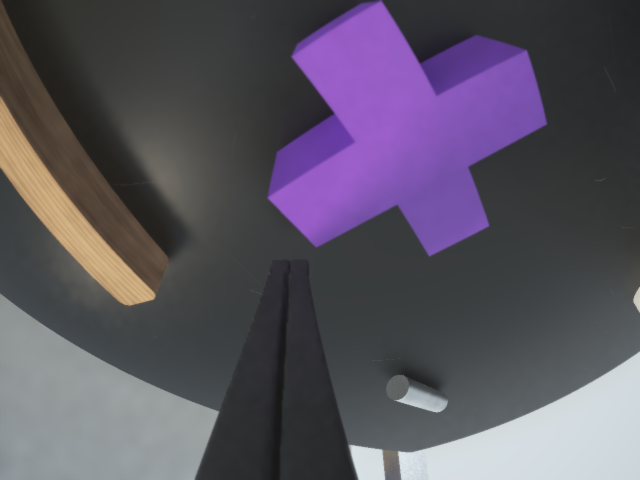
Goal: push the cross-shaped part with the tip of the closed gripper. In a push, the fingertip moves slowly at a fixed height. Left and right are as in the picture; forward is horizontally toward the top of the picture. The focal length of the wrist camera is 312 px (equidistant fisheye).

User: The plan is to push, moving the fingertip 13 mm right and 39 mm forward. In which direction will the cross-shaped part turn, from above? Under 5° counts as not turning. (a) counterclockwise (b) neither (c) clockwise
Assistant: c

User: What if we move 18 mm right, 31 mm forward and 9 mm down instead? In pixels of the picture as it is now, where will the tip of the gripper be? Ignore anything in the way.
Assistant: [336, 197]

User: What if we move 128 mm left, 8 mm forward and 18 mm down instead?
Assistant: [65, 235]
